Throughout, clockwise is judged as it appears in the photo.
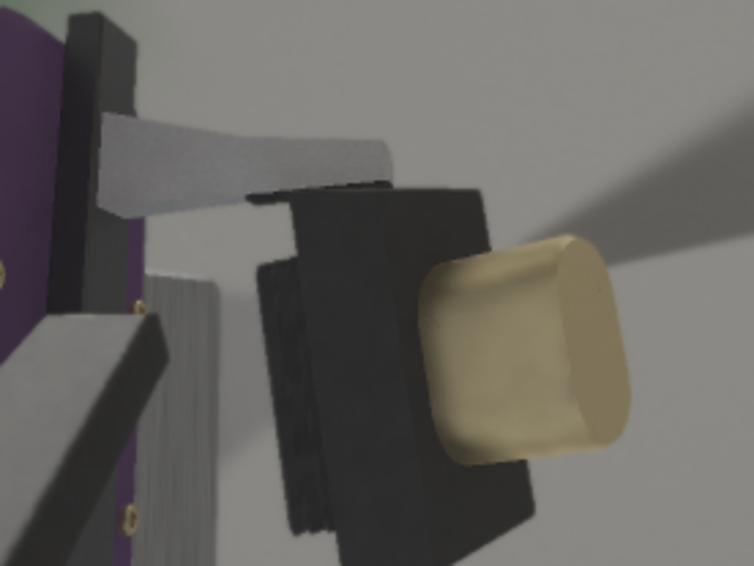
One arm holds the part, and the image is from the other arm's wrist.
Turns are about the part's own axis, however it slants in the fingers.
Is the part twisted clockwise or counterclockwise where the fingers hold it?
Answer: Counterclockwise
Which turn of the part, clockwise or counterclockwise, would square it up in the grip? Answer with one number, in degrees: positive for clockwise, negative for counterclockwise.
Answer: 10.3
